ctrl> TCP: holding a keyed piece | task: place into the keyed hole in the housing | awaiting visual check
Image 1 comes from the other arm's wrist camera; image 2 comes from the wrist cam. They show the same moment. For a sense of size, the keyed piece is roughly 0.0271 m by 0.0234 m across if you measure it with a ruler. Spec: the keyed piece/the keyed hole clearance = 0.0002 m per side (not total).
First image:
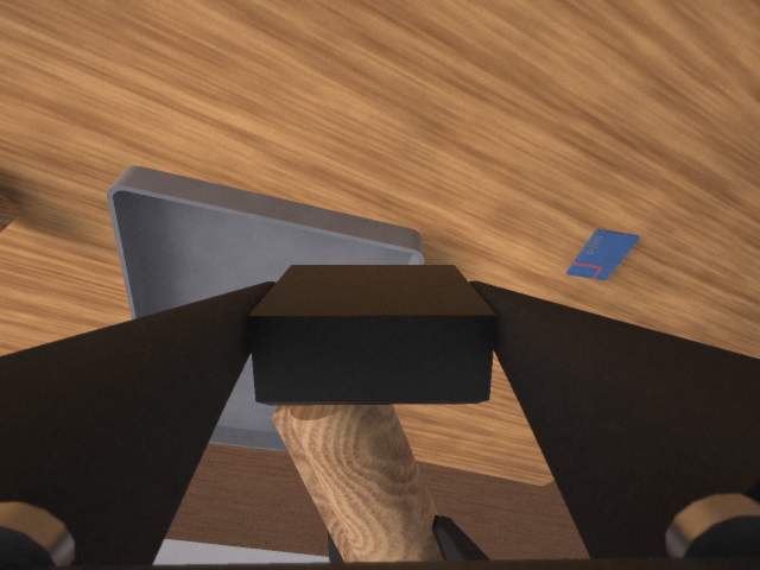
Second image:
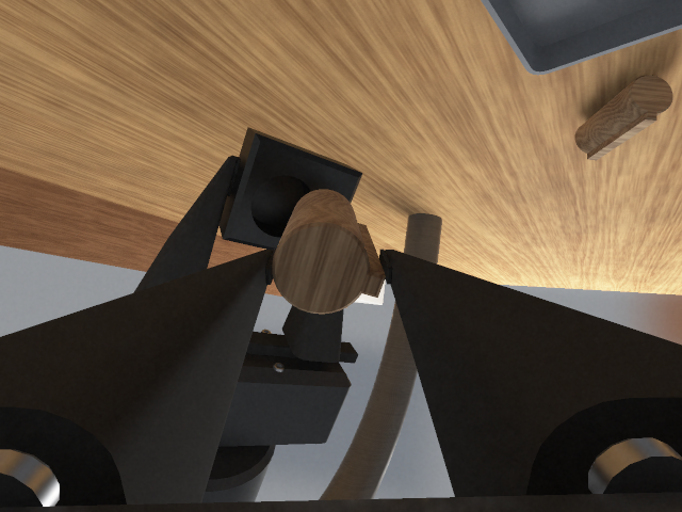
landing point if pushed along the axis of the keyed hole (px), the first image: [332, 364]
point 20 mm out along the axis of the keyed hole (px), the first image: [392, 441]
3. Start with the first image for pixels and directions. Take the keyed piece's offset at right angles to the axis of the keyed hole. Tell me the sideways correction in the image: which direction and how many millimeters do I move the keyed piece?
Right, 14.0 mm
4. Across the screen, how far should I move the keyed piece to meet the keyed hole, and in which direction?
14.0 mm to the right
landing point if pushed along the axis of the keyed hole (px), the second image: [318, 214]
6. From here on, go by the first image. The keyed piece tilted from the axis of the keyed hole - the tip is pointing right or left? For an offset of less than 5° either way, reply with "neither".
left
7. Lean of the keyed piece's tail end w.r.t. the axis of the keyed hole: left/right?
right
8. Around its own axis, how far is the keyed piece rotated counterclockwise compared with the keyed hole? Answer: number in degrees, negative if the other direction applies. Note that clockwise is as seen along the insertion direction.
4
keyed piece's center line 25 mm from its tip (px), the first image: [370, 473]
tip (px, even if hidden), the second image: [323, 220]
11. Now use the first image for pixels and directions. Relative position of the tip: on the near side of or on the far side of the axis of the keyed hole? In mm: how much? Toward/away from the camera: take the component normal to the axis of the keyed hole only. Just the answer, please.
1.4 mm to the far side
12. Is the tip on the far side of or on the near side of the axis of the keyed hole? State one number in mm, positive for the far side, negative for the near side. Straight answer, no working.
1.4
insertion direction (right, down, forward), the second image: [-0.36, -0.41, 0.84]
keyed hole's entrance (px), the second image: [283, 207]
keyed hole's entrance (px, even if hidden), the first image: [392, 365]
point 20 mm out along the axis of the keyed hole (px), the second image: [297, 226]
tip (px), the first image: [333, 390]
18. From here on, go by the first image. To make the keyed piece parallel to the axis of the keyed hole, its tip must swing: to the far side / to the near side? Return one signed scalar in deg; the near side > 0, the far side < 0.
1
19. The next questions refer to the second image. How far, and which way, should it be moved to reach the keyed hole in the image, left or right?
13.3 mm left
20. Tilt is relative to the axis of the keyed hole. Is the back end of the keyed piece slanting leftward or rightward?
It slants leftward.
